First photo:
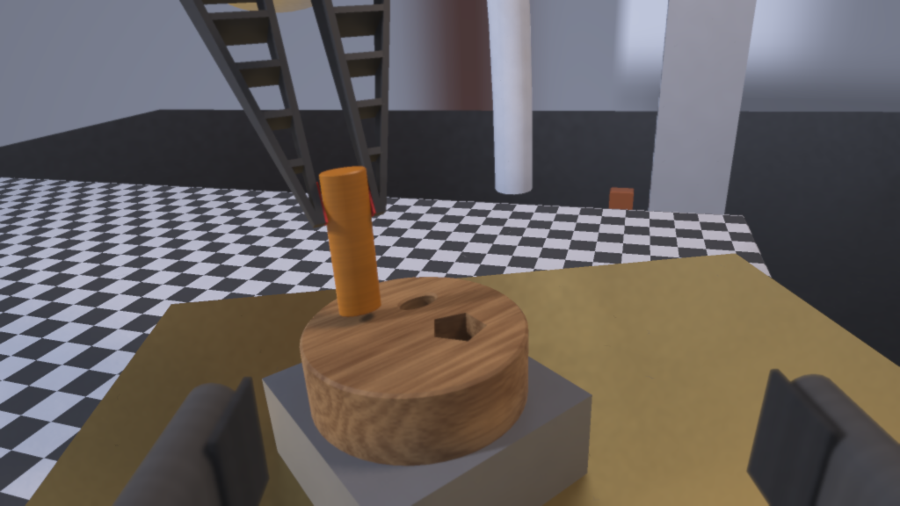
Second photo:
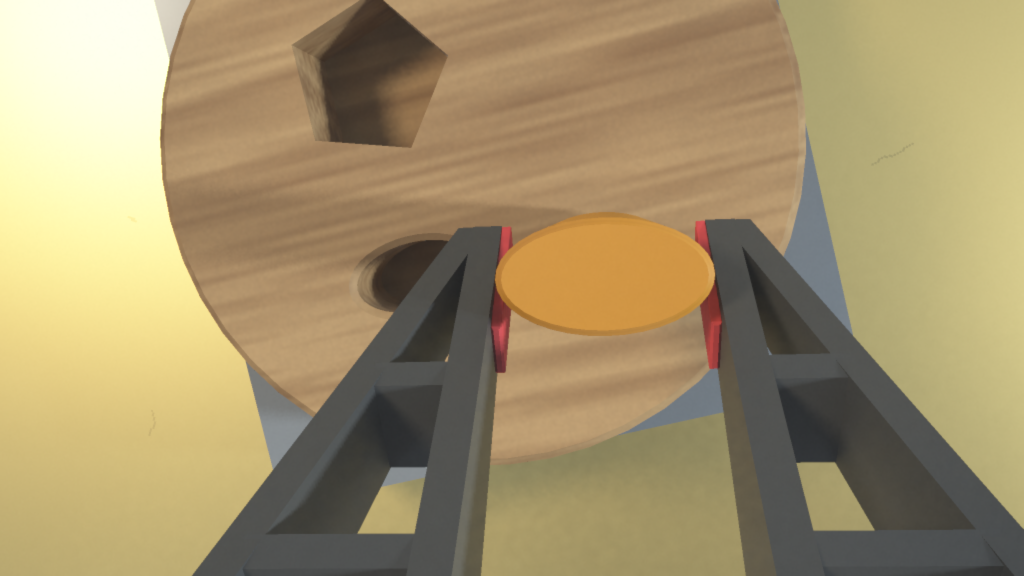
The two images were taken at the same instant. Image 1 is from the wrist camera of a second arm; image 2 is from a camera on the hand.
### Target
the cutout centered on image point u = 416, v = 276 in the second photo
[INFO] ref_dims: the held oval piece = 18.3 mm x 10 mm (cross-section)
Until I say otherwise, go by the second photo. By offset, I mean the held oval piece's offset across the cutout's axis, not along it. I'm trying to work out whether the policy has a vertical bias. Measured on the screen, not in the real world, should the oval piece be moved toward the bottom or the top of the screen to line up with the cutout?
Bottom
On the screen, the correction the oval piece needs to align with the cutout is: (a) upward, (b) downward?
(b) downward
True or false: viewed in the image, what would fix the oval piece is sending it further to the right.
False
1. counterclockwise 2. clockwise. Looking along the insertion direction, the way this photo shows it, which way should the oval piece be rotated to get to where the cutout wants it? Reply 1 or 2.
1
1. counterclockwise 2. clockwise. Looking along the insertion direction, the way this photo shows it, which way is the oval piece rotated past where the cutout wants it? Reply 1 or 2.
2
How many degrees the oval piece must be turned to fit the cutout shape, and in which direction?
12° counterclockwise
